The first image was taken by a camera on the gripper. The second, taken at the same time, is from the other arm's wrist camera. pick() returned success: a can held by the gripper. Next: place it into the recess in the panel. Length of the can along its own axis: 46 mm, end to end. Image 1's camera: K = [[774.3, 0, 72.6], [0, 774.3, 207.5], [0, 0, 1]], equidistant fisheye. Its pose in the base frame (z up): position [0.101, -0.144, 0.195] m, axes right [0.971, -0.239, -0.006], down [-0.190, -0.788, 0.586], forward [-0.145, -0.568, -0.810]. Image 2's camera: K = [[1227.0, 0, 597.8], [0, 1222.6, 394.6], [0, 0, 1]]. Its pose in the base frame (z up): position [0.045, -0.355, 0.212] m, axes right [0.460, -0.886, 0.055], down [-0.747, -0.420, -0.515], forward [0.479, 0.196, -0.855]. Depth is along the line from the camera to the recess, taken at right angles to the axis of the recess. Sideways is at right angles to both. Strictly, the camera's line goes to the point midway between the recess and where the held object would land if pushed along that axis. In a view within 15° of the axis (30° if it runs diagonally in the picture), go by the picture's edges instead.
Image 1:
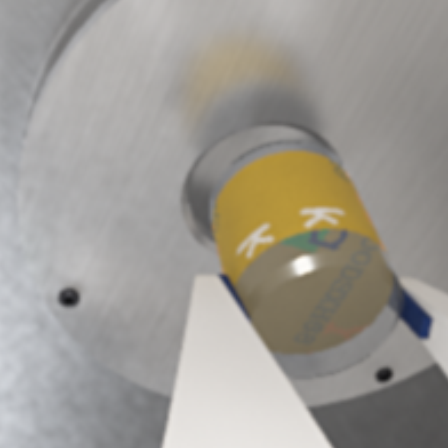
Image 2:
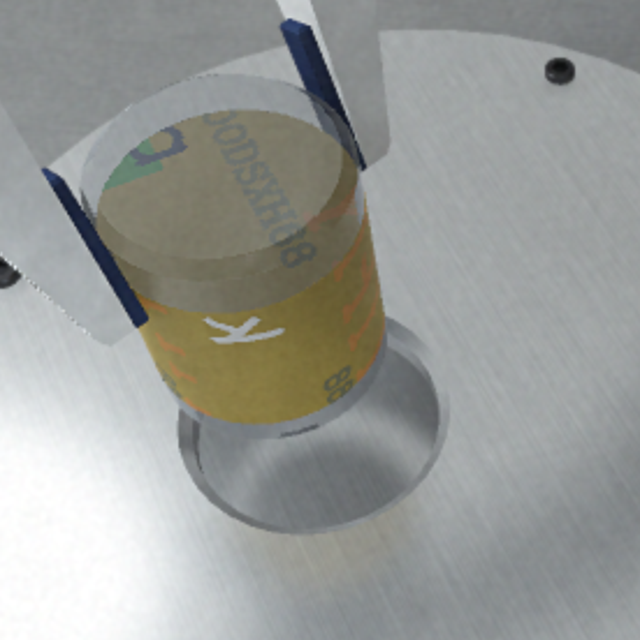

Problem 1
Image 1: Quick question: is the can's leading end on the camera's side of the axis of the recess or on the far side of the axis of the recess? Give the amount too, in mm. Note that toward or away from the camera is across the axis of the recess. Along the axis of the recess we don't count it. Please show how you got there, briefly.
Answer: Image 1: leading end at (279, 198), recess at (265, 196)
Image 2: leading end at (276, 348), recess at (315, 412)
Let g be the gap along the axis, d the offset away from image 1's camera, and s the offset to the right in image 1
s ≈ 3.6 mm
In image 1 it looks 1.6 mm out along the axis: 0.61 g + 0.8 d - 0.01 s = 1.6
In image 2 it looks 12.0 mm out along the axis: 0.52 g - 0.51 d + 0.68 s = 12.0
Solving: g = 11.7 mm, d = -6.8 mm
=> camera's side, 6.8 mm
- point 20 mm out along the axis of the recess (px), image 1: (280, 242)
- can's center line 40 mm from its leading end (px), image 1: (316, 305)
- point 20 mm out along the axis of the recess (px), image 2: (297, 349)
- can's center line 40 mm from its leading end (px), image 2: (227, 191)
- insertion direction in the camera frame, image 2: [-0.06, 0.51, 0.86]
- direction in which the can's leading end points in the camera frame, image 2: [-0.06, 0.51, 0.86]
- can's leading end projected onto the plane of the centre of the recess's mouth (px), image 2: (287, 385)
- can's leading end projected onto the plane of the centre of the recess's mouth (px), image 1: (270, 173)

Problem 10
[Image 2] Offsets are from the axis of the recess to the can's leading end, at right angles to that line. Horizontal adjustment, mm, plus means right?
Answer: 3.2 mm
